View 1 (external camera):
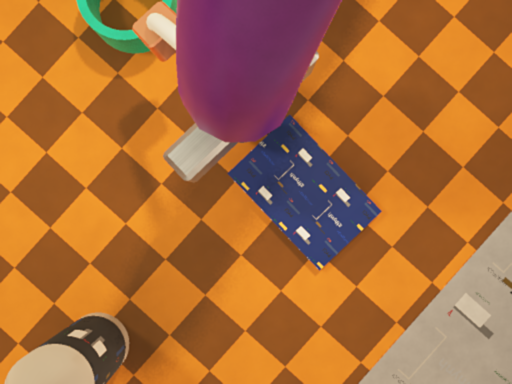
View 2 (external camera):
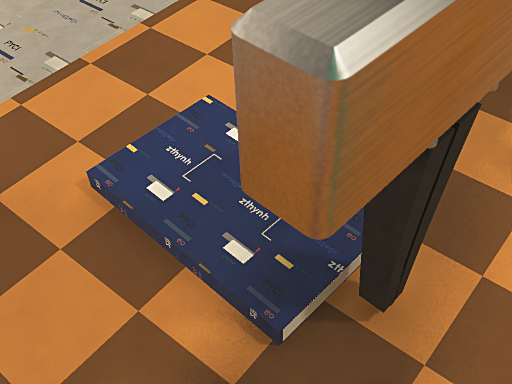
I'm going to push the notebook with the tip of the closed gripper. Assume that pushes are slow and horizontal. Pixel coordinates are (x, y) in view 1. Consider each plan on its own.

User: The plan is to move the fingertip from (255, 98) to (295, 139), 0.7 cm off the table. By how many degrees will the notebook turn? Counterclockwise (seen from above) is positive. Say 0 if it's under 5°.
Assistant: -7

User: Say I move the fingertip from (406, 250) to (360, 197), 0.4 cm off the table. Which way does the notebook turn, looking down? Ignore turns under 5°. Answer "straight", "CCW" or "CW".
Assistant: CCW

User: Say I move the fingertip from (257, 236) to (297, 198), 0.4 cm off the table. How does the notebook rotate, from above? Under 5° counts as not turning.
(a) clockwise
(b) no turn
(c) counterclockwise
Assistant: b

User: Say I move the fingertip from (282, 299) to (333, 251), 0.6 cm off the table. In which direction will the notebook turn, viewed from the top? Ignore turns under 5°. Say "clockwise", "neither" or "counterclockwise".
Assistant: counterclockwise

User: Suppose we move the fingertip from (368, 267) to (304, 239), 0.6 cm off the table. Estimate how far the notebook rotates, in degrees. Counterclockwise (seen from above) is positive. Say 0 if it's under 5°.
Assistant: -16

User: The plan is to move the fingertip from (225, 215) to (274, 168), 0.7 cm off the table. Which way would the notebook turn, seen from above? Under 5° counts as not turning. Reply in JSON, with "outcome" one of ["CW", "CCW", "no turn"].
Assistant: {"outcome": "CW"}

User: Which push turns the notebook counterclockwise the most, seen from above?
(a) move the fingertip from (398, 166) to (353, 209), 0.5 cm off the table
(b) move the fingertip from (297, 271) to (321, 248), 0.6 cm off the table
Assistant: (b)

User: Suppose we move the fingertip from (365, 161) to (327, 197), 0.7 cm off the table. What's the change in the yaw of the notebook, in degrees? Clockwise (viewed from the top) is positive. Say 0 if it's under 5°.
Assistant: 13

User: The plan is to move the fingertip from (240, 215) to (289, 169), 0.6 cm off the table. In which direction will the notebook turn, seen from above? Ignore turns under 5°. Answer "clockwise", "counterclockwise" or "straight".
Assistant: clockwise

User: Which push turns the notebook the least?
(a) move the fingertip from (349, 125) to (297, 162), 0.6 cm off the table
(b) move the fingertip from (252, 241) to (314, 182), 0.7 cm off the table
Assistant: (b)
